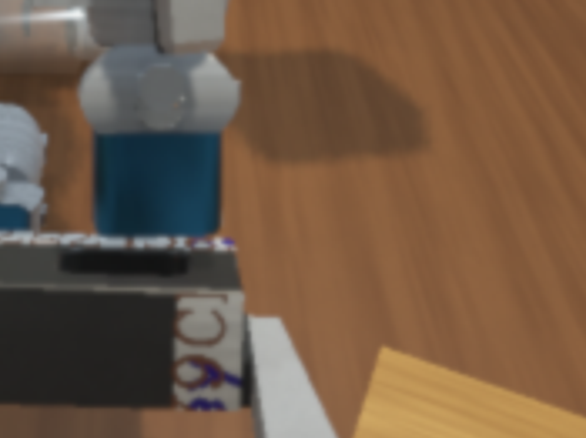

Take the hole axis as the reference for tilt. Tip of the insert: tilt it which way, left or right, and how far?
2° to the left
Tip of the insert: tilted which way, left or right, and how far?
2° to the right
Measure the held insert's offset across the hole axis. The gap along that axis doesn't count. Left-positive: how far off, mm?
-5.0 mm
